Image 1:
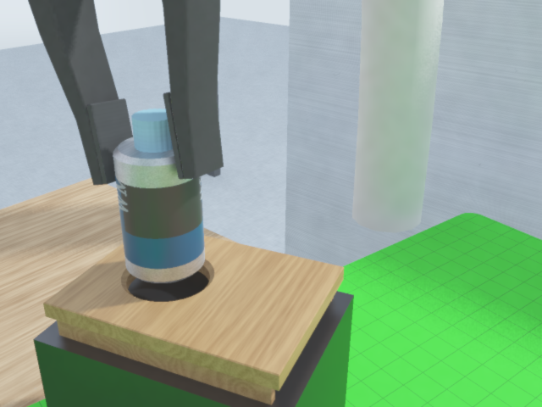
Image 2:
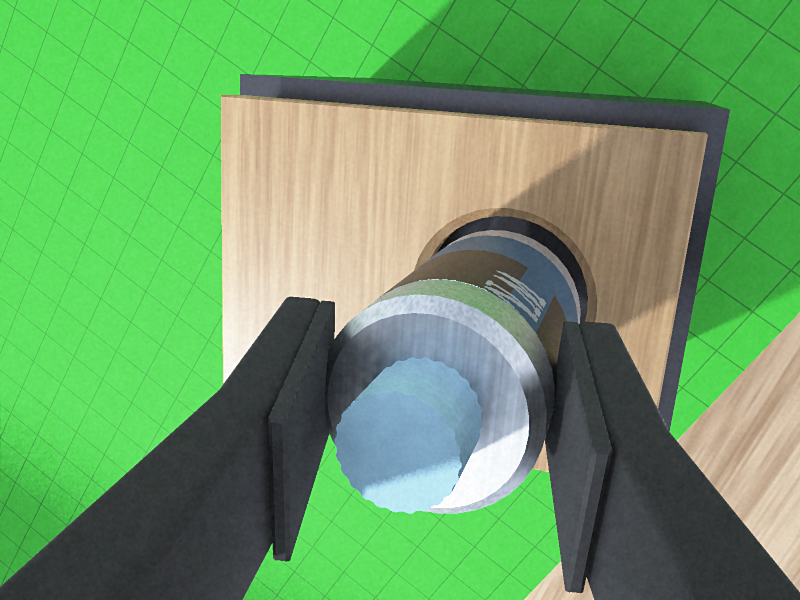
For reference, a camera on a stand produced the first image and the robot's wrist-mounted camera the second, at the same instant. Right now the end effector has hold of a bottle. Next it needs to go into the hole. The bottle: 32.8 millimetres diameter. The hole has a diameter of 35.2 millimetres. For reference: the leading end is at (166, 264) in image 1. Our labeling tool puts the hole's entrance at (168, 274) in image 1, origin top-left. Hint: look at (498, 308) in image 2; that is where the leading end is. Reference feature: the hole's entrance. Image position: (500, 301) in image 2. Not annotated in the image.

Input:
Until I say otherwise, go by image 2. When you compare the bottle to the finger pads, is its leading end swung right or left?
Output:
right
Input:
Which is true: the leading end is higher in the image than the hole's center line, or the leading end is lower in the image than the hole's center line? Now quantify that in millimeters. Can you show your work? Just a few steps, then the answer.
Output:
Leading end at (498, 308), hole at (500, 301)
Gap along the axis ≈ 5.0 mm
Pushed straight in, it lands at (503, 301)
Its miss has a component of 0.1 px toward the bottom of the picture
Scale that way ≈ 4.62 px/mm
Offset = 0.1 / 4.62 = 0.0 mm
Answer: 0.0 mm
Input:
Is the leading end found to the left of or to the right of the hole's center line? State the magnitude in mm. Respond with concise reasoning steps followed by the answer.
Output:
Leading end at (498, 308), hole at (500, 301)
Gap along the axis ≈ 5.0 mm
Pushed straight in, it lands at (503, 301)
Its miss has a component of 2.9 px right
Scale that way ≈ 4.77 px/mm
Offset = 2.9 / 4.77 = 0.6 mm
Answer: right, 0.6 mm
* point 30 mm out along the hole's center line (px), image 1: (163, 211)
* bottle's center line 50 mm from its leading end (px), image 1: (156, 152)
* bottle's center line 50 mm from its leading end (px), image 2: (430, 404)
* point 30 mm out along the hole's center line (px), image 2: (466, 347)
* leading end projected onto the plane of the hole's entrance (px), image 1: (166, 274)
